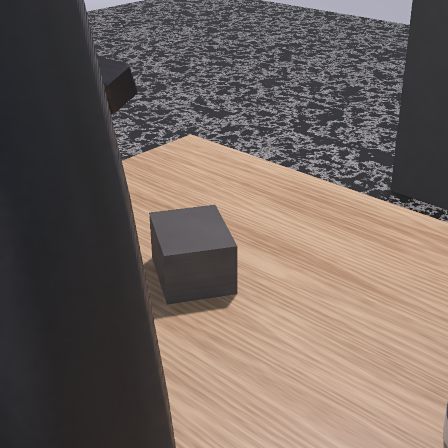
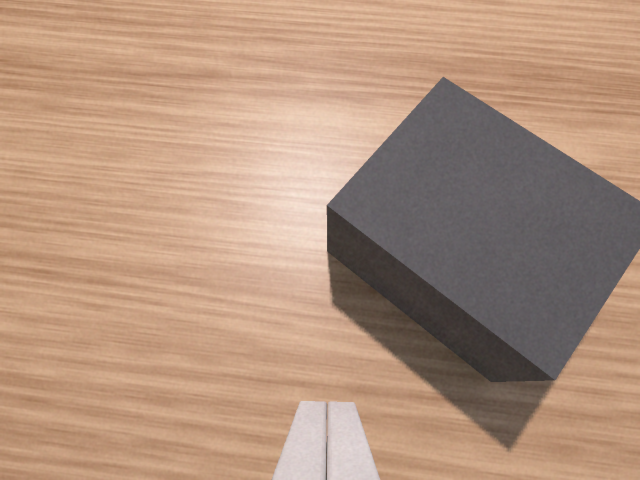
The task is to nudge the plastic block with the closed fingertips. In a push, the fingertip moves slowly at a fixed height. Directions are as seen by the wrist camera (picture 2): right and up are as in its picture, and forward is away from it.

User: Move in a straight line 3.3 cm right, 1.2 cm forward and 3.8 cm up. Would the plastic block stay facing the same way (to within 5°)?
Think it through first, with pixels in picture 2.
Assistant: The push goes from [327, 417] to [436, 272].
In picture 2, it goes mostly up.
The center of mass is at [468, 235].
The push's line passes through the center of mass.
Pushing up, through the center of mass, slides it with almost no turn.
Answer: Yes.
